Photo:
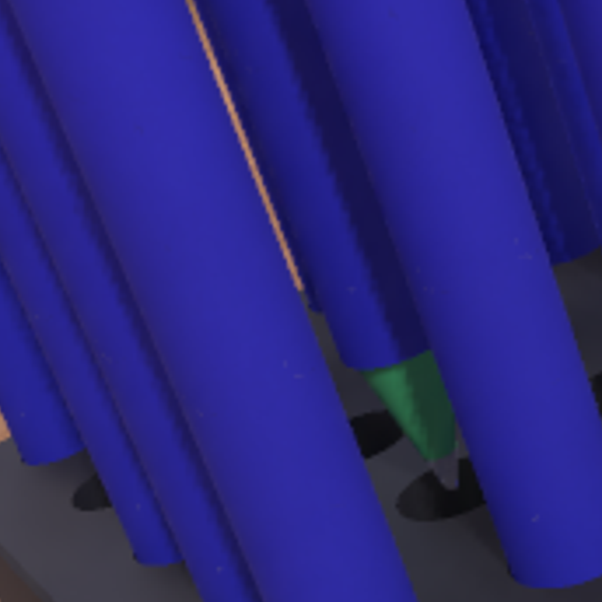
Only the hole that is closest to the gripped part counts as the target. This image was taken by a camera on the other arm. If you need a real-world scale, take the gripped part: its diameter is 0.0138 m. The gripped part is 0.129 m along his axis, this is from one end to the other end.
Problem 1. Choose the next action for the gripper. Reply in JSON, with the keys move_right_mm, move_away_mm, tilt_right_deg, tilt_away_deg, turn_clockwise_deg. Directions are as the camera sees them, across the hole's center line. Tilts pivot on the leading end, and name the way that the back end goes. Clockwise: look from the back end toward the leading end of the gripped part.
{"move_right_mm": 0.2, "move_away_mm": 0.0, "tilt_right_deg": 0, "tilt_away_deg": 0, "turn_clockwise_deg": 0}
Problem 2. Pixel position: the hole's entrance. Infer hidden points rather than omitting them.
(454, 487)
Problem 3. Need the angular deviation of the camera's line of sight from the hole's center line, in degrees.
64°
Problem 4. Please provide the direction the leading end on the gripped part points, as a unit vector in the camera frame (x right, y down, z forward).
[0.31, 0.88, 0.36]
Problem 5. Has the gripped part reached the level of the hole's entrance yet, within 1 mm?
yes
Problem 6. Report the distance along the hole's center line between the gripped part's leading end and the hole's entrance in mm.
0 mm
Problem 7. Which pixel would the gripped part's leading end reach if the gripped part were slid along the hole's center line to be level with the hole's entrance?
(452, 488)
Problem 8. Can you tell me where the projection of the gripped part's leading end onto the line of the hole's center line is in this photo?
(454, 486)
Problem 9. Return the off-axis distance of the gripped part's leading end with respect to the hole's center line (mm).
0 mm
